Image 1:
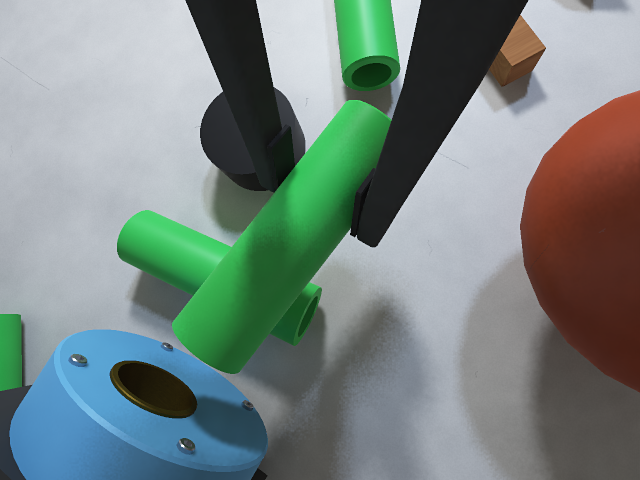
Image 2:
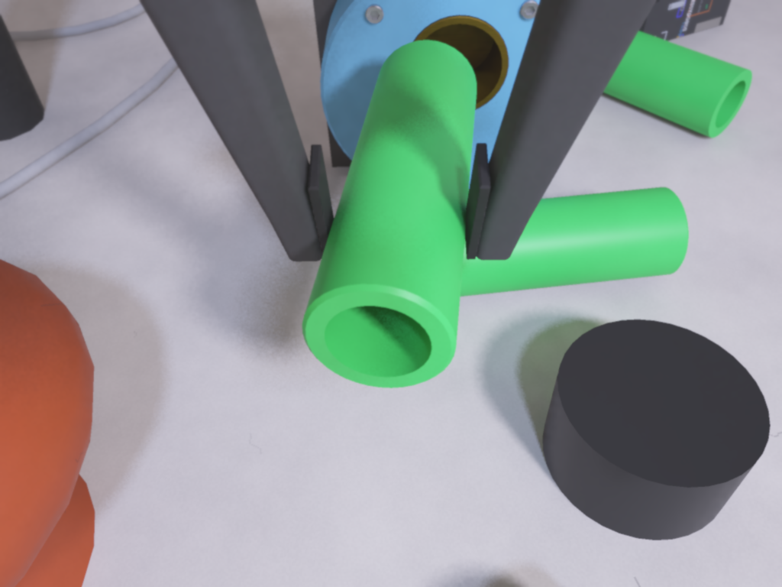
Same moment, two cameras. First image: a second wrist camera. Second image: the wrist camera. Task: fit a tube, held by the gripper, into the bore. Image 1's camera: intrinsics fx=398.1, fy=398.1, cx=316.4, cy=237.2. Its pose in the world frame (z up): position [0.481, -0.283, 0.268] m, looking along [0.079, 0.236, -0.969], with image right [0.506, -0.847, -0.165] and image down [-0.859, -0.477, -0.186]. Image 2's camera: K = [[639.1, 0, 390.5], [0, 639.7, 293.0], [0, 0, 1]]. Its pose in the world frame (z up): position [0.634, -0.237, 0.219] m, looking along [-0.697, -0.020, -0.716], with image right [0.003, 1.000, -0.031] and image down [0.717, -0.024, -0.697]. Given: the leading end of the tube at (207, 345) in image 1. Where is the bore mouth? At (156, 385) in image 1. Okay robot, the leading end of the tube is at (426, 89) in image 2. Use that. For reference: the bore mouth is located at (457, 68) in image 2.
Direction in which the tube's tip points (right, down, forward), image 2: [0.13, -0.70, 0.70]
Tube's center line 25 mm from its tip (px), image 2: (419, 127)
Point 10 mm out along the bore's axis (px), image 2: (458, 81)
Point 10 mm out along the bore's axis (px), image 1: (169, 365)
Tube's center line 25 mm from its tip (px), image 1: (246, 296)
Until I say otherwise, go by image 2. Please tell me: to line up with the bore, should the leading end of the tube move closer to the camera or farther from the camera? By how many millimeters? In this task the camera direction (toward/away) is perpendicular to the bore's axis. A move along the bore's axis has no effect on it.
9 mm farther
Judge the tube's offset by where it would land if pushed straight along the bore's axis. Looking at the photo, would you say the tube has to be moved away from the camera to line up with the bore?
Yes
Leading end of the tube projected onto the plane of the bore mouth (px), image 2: (424, 51)
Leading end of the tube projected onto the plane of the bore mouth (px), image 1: (170, 406)
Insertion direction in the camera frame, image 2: [0.00, -0.72, 0.70]
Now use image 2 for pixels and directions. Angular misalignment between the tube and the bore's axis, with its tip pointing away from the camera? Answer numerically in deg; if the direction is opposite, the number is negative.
+2
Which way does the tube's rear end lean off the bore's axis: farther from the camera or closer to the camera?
Closer
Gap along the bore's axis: 28 mm
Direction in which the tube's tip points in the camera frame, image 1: [-0.61, 0.79, -0.04]
